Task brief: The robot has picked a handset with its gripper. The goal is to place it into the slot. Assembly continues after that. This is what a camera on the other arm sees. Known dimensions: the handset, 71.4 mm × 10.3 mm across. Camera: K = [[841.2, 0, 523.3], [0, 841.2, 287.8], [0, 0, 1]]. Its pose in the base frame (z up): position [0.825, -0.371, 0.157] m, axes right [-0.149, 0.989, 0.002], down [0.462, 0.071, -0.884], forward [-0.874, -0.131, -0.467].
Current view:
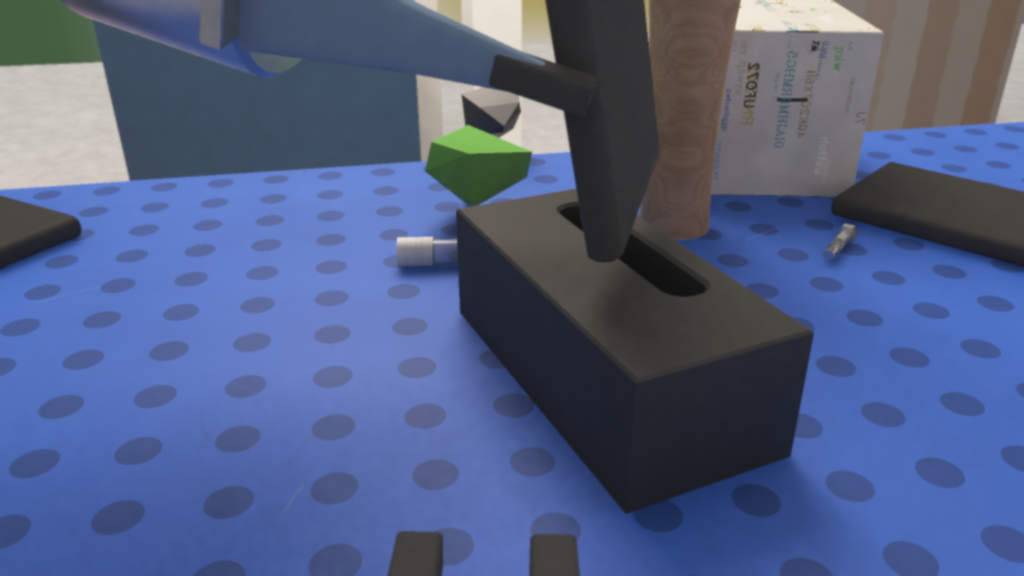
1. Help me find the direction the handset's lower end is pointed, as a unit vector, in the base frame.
[-0.12, 0.17, -0.98]
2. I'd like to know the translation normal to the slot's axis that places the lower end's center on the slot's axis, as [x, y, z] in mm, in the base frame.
[-3.8, 0.4, 0.0]
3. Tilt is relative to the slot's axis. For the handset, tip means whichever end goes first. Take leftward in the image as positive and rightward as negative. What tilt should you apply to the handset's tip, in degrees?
10°
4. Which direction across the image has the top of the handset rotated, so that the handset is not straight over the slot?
Left
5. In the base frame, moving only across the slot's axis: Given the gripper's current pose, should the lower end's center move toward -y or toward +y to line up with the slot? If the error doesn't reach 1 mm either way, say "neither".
neither
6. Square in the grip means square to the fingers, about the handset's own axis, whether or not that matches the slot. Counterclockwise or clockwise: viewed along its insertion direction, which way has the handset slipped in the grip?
It has slipped clockwise in the grip.
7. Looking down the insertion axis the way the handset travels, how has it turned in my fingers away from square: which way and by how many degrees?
Clockwise, 3 degrees
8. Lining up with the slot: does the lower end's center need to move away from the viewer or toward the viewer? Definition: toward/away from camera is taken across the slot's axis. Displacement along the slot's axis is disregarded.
away
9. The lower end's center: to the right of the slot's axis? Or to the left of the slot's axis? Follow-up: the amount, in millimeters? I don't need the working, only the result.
left, 1 mm
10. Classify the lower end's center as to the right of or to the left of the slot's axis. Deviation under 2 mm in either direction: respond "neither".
neither
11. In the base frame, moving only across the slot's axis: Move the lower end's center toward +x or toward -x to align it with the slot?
-x
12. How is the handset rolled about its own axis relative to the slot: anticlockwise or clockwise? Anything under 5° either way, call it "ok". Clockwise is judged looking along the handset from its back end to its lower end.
clockwise
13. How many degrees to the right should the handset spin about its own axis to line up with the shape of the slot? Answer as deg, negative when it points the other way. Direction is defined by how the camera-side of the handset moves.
43
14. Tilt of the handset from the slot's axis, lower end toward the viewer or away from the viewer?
away
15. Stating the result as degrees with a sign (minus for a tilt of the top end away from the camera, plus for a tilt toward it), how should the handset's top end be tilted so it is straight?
-7°
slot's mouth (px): [626, 243]
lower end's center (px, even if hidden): [627, 202]
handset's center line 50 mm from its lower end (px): [606, 44]
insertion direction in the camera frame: [0.00, 0.88, 0.47]
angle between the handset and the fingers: 65°
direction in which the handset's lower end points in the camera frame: [0.18, 0.82, 0.54]
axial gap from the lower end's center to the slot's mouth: 16 mm
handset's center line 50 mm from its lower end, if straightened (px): [637, 37]
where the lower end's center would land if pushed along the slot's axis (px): [624, 248]
